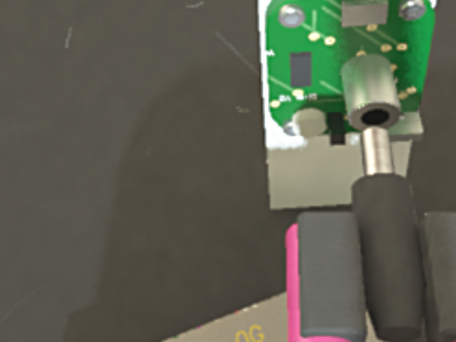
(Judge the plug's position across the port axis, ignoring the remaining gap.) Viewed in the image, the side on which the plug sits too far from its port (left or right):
Left

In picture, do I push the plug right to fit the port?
Yes

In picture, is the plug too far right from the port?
No

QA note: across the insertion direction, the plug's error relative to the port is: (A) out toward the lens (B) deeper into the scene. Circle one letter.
A

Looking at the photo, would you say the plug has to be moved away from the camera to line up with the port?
Yes

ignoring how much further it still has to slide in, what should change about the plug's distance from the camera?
make it farther

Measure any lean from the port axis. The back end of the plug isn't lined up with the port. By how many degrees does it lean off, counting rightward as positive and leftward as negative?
-3°

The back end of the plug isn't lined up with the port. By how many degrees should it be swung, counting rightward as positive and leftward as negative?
+3°

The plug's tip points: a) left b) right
b
